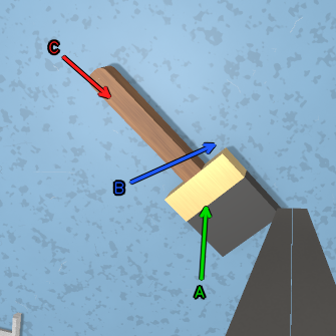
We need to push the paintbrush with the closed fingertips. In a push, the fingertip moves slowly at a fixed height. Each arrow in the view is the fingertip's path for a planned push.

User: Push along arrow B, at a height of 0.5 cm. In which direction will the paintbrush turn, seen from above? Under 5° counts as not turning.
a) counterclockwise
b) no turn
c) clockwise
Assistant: c
